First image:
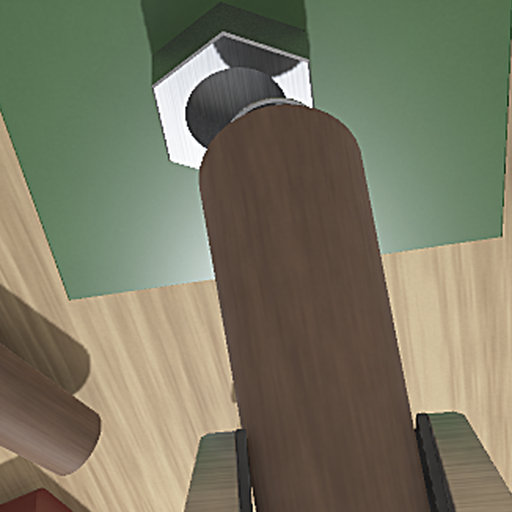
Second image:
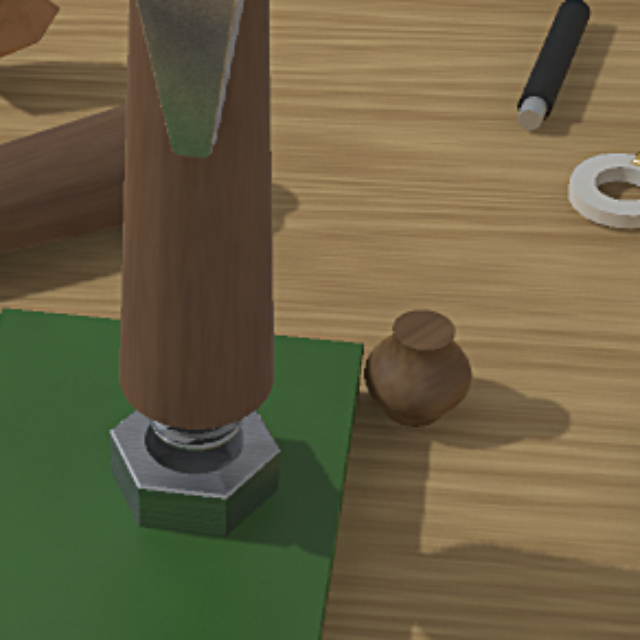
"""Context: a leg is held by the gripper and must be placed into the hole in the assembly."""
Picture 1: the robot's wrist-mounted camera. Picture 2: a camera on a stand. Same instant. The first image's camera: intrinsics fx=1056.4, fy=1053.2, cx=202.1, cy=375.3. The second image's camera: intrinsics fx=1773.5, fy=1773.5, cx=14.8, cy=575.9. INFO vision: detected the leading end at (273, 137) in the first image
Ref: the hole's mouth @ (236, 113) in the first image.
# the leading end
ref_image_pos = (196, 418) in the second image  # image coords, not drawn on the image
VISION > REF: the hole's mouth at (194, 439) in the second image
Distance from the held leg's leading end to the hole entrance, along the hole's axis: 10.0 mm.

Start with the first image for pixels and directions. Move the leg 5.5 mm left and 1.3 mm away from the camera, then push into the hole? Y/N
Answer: Yes. It's already straight, so go ahead.
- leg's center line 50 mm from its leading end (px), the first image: (315, 365)
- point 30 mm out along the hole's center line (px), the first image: (246, 228)
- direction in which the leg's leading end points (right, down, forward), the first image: [-0.06, -0.73, 0.68]
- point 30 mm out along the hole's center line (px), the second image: (196, 302)
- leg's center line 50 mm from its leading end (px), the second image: (197, 172)
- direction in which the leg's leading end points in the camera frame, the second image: [0.07, 0.64, 0.76]
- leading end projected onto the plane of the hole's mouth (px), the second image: (195, 462)
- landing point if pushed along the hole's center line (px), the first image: (269, 102)
